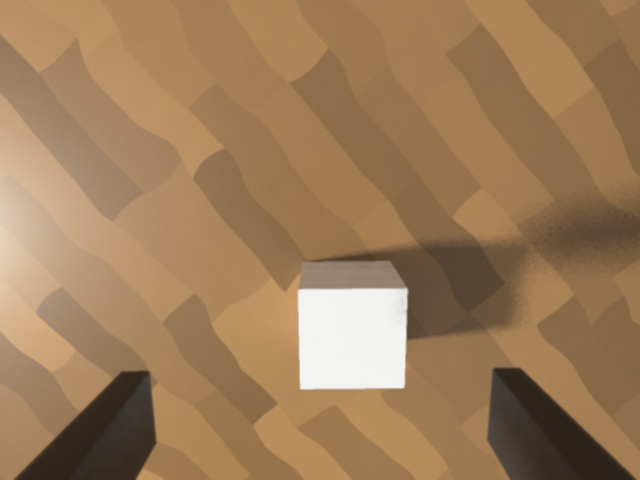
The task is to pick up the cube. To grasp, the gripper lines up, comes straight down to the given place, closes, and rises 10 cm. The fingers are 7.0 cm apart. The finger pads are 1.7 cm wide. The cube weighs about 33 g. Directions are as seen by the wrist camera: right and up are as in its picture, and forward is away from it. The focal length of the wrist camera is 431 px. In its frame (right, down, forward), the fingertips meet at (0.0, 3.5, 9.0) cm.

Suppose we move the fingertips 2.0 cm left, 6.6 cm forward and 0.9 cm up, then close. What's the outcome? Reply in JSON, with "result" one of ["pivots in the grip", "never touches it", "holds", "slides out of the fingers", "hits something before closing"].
{"result": "hits something before closing"}

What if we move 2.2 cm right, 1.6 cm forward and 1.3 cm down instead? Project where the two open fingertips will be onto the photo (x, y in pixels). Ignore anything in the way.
(266, 435) and (552, 433)

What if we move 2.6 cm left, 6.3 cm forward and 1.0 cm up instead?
(148, 309) and (345, 307)

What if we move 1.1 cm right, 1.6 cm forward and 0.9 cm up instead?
(222, 347) and (507, 345)

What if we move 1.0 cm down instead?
(153, 455) and (489, 452)

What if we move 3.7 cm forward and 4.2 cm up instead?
(201, 214) and (440, 212)
